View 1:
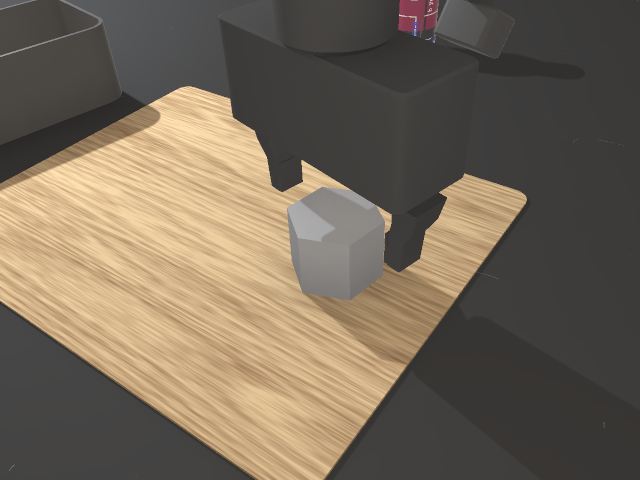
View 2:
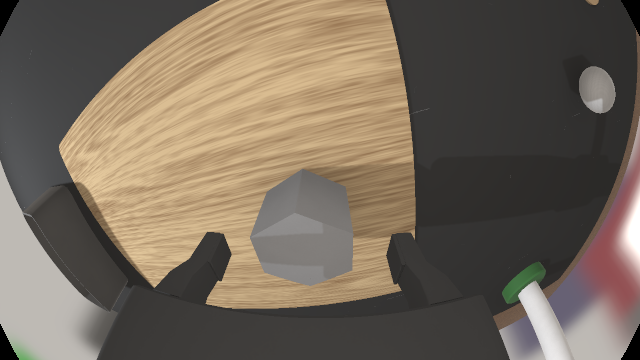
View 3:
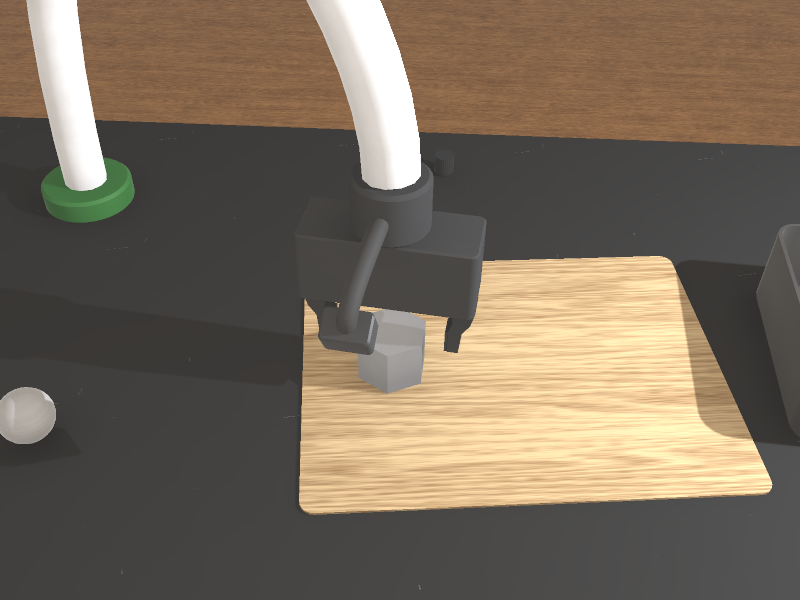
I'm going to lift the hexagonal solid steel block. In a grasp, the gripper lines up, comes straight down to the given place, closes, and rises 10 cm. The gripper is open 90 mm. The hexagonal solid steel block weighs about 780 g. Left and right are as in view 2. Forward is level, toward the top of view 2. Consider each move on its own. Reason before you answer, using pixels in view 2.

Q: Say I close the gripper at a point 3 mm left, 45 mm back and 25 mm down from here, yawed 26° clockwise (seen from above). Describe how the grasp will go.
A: Open fingertips: (249, 243) and (357, 276)
Their height above the table: 14 mm
Way in: clear.
Between the pads: nothing. They close 5 mm to the side of it.
Answer: The fingers miss it, and close on air.

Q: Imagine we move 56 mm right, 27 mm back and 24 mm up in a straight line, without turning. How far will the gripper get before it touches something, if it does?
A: Path of the gripper's tip: (306, 247) to (403, 304)
Height above the table: 39 mm to 63 mm
Nothing is in the way.
Answer: All the way

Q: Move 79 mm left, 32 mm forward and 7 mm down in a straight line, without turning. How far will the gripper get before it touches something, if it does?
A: Path of the gripper's tip: (306, 247) to (168, 187)
Height above the table: 39 mm to 32 mm
After 24 mm, a finger hits the hexagonal solid steel block at (351, 251).
Answer: About 24 mm

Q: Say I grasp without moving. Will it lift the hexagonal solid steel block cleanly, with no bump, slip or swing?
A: Open fingertips: (228, 243) and (388, 244)
Their height above the table: 39 mm
Way in: clear.
The fingers overlap it by 4 mm from their tips.
Width at the pads: 52 mm
Once gripped, the pads press on it head-on.
Weight: about 780 g
Center of mass: (306, 229), 3 mm horizontally from the middle of where it's gripped
The pads can hold that.
Answer: Yes.

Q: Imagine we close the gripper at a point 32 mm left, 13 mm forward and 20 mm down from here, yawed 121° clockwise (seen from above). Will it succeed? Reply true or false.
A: Open fingertips: (233, 248) and (284, 141)
Their height above the table: 19 mm
Way in: clear.
The fingers overlap it by 24 mm from their tips.
They meet a corner or a slope.
That's too steep for friction to hold.
Answer: false

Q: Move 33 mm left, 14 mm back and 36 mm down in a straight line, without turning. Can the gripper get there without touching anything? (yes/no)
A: Path of the gripper's tip: (306, 247) to (263, 222)
Height above the table: 39 mm to 3 mm
After 31 mm, a finger hits the hexagonal solid steel block at (350, 263).
Answer: no

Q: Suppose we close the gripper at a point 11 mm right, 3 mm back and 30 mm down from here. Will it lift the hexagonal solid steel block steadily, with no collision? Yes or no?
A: Open fingertips: (259, 216) and (393, 214)
Their height above the table: 9 mm
Way in: clear.
The fingers overlap it by 34 mm from their tips.
Width at the pads: 51 mm
Once gripped, the pads press on it head-on.
Weight: about 780 g
Center of mass: (306, 229), 1 mm horizontally from the middle of where it's gripped
The pads can hold that.
Answer: Yes

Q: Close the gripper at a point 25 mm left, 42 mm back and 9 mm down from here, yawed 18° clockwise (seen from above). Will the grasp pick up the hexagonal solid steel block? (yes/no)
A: Open fingertips: (214, 259) and (334, 287)
Their height above the table: 30 mm
Way in: clear.
Between the pads: nothing. They close 8 mm to the side of it.
Answer: no
